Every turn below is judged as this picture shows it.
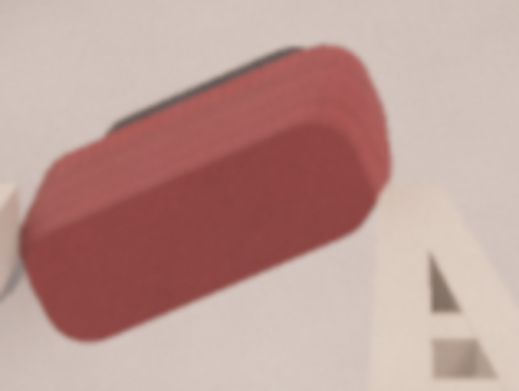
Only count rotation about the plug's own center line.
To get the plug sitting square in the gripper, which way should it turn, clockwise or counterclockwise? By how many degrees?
clockwise, 24°

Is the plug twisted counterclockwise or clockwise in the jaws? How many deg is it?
counterclockwise, 24°
